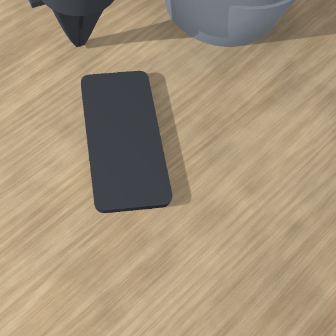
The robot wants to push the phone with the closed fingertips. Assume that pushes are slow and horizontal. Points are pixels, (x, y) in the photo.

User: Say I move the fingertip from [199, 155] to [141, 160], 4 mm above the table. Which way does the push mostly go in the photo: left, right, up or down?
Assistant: left

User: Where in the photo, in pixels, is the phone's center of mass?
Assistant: [123, 136]

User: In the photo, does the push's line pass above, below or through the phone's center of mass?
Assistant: Below it

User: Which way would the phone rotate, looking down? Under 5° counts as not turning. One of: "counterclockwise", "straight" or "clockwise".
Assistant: clockwise
